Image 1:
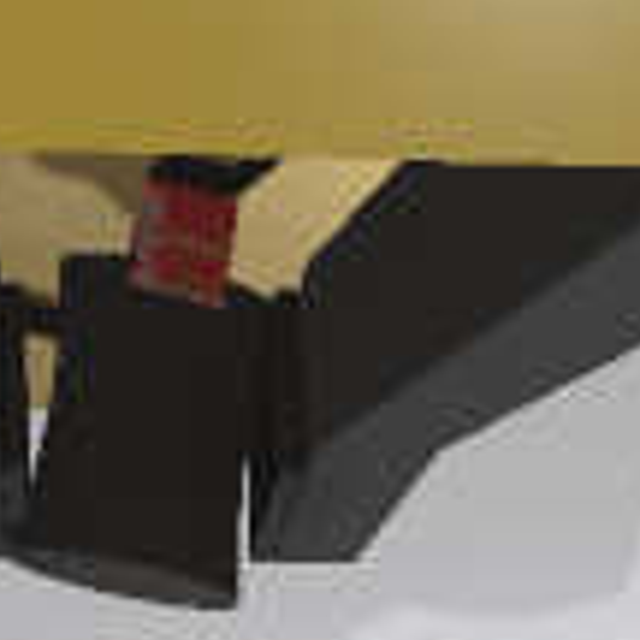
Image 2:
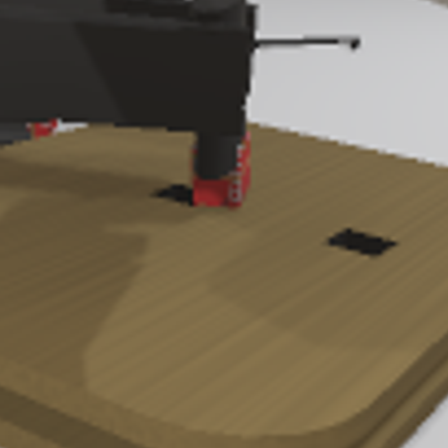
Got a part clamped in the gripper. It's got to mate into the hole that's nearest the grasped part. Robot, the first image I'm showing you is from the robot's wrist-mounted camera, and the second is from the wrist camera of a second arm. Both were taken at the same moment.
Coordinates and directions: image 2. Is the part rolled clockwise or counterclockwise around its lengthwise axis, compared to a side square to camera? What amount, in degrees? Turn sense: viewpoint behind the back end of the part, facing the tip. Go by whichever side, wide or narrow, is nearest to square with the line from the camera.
Hard to tell from this view: probably between 23° clockwise and 20° counterclockwise. A closer look or another angle would help.
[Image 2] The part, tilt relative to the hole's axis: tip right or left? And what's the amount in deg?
right, 5°
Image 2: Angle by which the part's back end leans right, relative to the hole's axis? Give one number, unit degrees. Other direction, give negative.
-5
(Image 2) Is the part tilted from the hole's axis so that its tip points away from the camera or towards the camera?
away
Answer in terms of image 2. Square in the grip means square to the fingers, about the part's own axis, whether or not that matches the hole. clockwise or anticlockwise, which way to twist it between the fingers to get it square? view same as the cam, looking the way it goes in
anticlockwise
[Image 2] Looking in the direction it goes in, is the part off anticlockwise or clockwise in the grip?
clockwise
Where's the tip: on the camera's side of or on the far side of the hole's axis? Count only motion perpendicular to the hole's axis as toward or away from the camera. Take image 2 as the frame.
camera's side
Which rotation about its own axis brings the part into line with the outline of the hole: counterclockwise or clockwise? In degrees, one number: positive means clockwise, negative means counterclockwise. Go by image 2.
19
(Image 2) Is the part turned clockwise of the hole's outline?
No.
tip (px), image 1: x=185, y=213
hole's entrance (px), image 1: x=213, y=167
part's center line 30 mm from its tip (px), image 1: x=134, y=514
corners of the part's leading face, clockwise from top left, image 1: x=152, y=178, x=237, y=200, x=216, y=247, x=135, y=226
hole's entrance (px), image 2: x=186, y=194
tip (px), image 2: x=221, y=196
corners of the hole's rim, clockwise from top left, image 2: x=148, y=194, x=178, y=183, x=222, y=195, x=194, y=206
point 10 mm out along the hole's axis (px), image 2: x=190, y=139
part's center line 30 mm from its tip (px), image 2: x=220, y=30
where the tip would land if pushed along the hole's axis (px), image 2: x=220, y=201
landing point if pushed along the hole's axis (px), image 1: x=185, y=203
